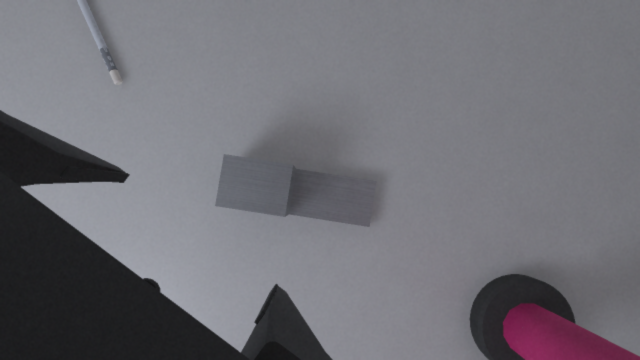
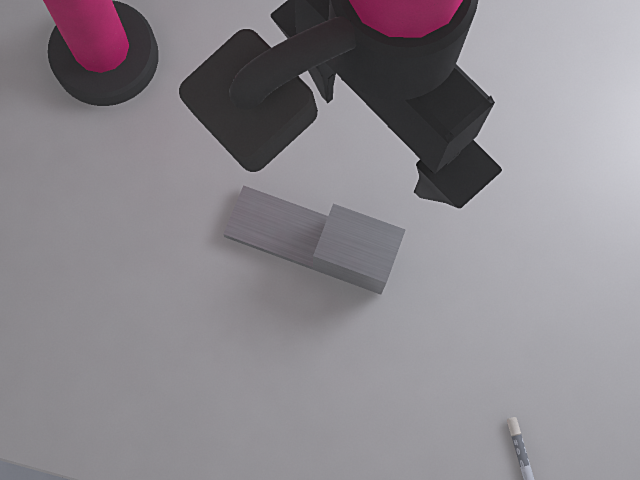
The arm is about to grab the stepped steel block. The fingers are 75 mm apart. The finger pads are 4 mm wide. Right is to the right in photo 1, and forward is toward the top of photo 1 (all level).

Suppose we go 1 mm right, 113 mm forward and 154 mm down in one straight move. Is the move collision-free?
Yes
